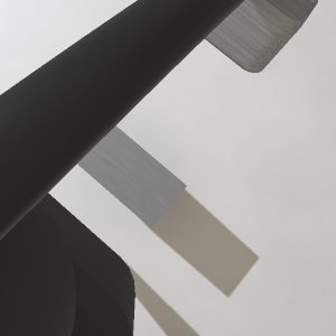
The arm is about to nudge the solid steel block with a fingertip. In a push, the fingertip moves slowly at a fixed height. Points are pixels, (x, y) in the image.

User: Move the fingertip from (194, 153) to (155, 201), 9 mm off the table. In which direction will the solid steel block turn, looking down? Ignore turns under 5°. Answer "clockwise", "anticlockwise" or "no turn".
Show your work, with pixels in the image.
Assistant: In the image, it goes mostly down.
The center of mass is at (129, 172).
The push's line passes right of the center of mass.
Pushing down, right of the center of mass, turns it clockwise.
Answer: clockwise
